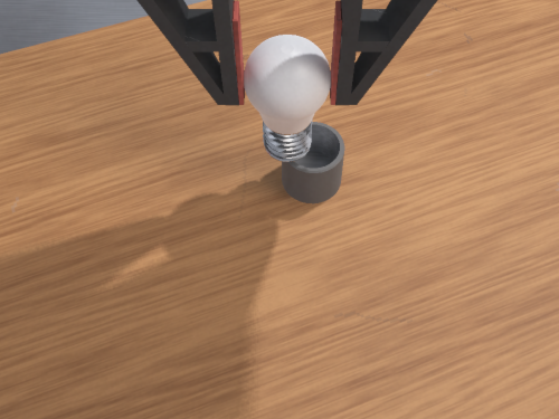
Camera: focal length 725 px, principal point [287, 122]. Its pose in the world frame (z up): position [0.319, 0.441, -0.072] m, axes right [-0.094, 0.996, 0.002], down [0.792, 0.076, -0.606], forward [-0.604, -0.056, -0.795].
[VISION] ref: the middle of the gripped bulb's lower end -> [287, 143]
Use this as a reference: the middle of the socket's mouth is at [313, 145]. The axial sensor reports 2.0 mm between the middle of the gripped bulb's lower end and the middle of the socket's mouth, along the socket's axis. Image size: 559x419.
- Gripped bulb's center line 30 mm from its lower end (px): [287, 61]
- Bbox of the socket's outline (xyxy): [286, 124, 339, 168]
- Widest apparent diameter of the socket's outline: 54 px
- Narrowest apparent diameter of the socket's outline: 43 px
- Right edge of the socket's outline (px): [339, 146]
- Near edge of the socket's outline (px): [312, 168]
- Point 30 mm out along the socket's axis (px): [317, 65]
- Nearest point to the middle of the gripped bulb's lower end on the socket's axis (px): [313, 141]
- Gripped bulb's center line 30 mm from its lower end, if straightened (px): [287, 61]
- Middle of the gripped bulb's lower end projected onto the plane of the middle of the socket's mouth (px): [287, 148]
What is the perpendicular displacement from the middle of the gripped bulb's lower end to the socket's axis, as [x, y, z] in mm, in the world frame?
[-1.4, 6.4, 0.0]
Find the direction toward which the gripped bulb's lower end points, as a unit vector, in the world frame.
[0.00, 0.00, -1.00]
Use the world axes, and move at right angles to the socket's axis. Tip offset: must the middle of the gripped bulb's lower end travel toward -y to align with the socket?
No
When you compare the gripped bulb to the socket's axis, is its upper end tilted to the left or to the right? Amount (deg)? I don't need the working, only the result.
0°
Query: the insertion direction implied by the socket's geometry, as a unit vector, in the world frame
[0.00, 0.00, -1.00]
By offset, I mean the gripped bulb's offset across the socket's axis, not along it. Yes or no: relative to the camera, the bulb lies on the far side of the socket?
No
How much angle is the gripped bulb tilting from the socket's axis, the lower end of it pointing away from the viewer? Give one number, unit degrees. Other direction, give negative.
0
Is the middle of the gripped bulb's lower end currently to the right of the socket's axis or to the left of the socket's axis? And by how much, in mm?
Left, 6 mm
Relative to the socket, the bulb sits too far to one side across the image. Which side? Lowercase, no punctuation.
left
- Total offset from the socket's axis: 7 mm
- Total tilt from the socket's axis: 0°
